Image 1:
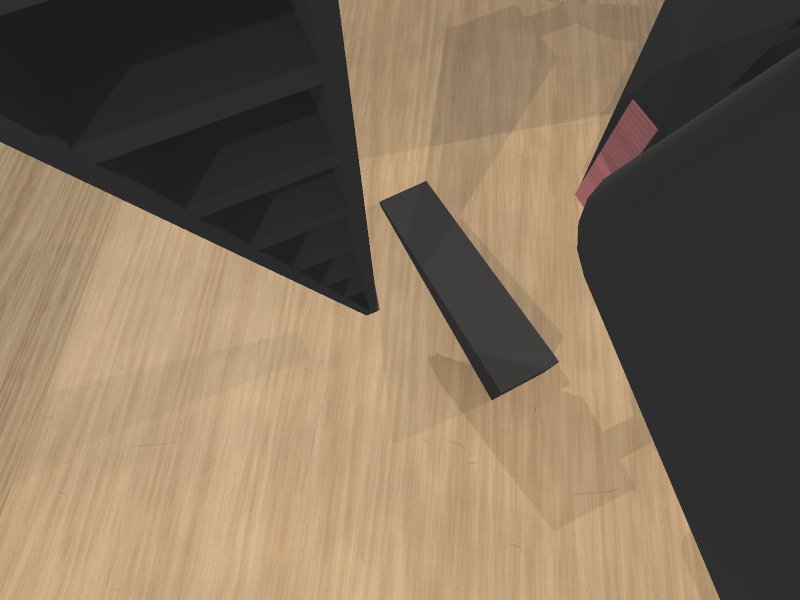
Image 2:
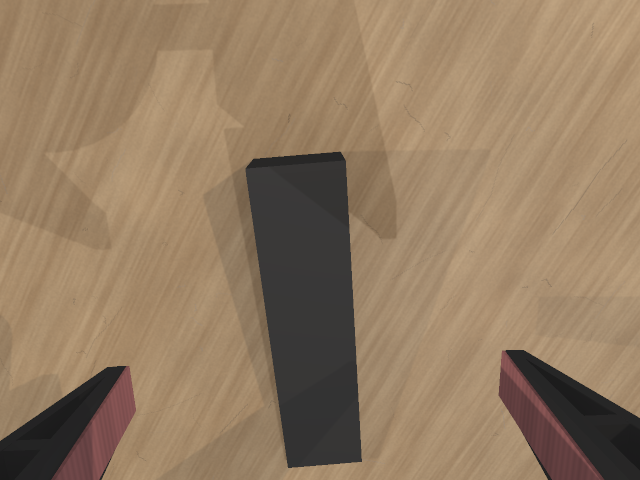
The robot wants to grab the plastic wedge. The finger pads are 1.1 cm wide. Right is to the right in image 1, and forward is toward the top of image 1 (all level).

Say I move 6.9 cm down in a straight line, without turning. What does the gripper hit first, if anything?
The table
